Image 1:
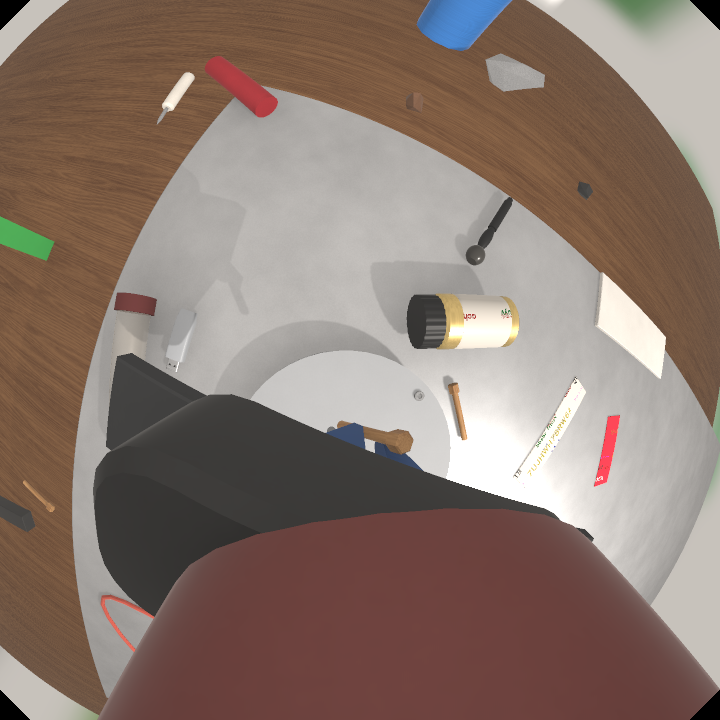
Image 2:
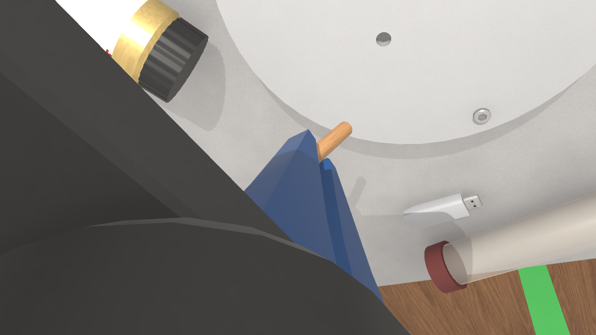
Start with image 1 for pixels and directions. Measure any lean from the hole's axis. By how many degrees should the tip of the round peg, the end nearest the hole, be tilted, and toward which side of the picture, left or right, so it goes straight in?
21.8° to the right

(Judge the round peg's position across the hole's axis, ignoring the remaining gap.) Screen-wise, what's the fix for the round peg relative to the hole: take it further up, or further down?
Take it further down on the screen.

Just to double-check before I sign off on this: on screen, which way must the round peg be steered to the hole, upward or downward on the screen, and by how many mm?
Downward, 12.7 mm

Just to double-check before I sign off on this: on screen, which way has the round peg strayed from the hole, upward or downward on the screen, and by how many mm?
Upward, 12.7 mm

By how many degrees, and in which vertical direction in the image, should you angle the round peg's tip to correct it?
4.0° up

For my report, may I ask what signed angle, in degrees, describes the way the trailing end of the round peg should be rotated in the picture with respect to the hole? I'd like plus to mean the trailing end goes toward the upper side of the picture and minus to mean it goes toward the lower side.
-4.0°

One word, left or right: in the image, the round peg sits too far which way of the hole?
right

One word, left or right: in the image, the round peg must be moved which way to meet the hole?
left

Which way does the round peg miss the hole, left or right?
right
